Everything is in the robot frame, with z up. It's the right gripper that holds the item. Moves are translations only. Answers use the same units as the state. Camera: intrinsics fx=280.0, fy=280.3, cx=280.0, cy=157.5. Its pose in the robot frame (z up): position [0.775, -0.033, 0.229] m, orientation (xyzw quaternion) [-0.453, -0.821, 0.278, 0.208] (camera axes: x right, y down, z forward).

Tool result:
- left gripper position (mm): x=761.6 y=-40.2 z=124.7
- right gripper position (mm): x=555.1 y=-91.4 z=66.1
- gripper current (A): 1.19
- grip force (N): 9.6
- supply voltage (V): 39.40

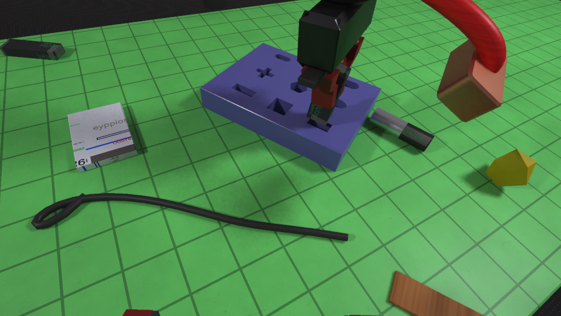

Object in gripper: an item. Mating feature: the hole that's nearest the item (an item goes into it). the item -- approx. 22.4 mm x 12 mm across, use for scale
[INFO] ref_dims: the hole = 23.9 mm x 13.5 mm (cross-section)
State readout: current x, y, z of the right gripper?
x=555.1 y=-91.4 z=66.1
